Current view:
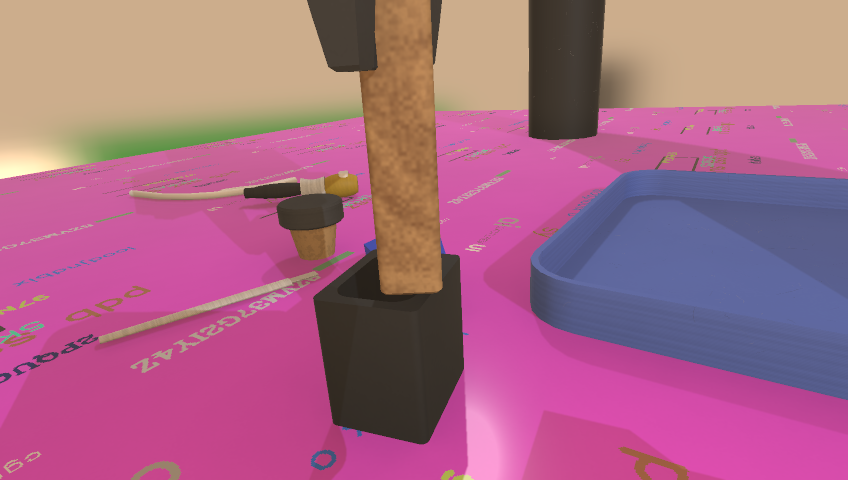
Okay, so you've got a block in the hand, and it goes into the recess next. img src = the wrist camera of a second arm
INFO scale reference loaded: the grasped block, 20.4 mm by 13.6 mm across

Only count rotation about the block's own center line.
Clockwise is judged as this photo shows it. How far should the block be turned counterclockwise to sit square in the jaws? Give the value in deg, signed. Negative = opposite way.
-20
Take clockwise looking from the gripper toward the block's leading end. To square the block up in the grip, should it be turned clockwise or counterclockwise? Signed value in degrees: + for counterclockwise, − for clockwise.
-20
